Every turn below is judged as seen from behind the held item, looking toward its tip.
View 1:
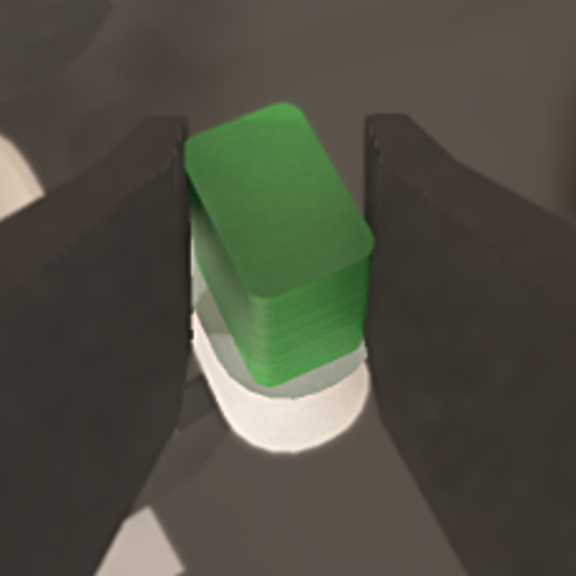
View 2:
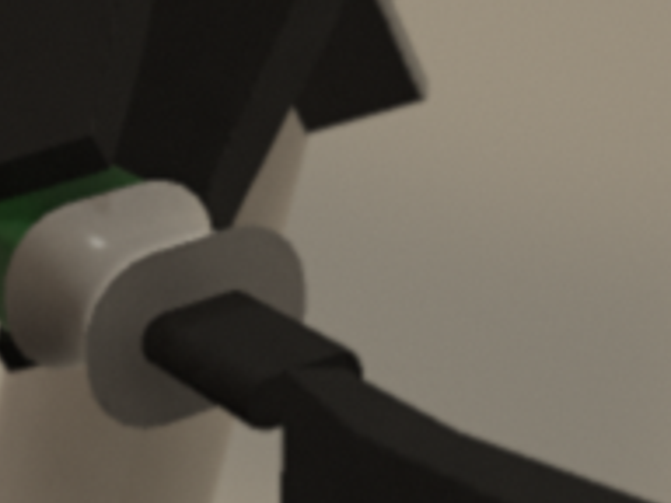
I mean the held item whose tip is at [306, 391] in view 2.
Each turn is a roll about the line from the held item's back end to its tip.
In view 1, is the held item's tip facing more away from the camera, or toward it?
Away
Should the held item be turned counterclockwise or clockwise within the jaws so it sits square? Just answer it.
Clockwise
